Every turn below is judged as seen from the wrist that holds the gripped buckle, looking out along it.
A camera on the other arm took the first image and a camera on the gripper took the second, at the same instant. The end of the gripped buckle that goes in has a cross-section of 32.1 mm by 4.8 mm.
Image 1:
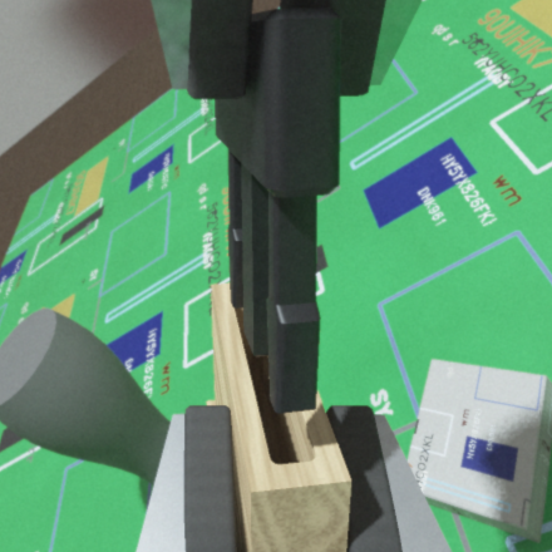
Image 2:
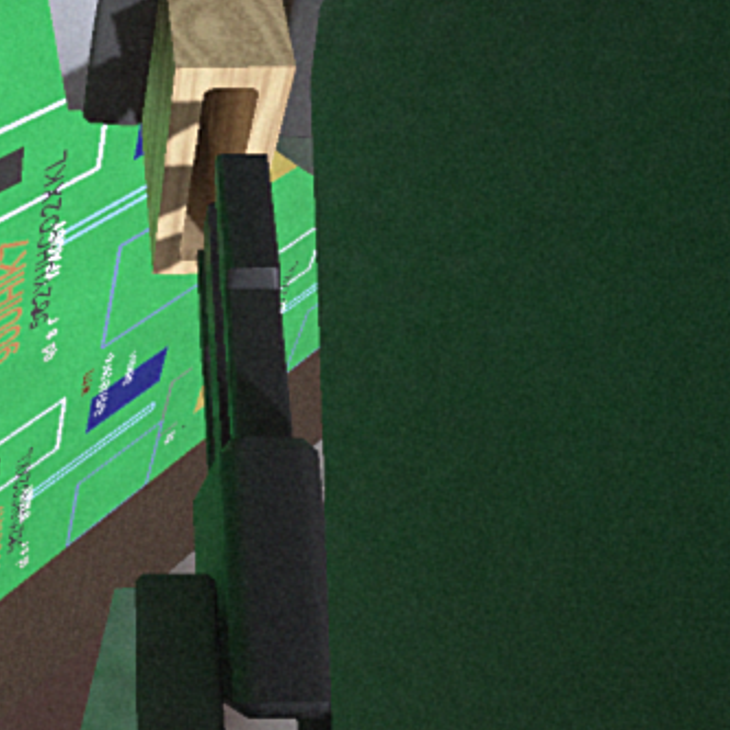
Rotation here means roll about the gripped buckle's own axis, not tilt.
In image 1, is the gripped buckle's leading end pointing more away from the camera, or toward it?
Away
